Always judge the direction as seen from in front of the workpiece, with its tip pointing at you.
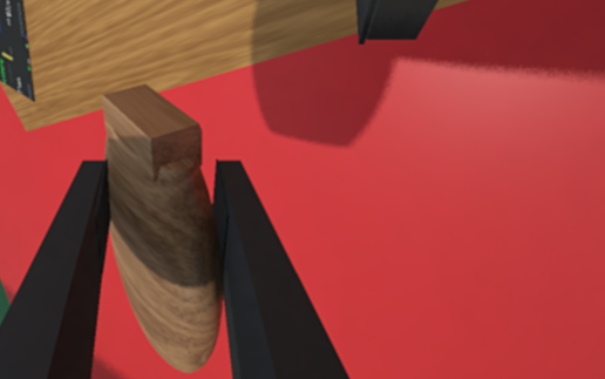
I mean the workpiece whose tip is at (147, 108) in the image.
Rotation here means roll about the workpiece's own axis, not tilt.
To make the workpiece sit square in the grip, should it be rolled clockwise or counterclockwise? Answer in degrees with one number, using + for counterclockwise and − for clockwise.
-28
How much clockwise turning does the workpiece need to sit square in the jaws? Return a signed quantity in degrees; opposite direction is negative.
28
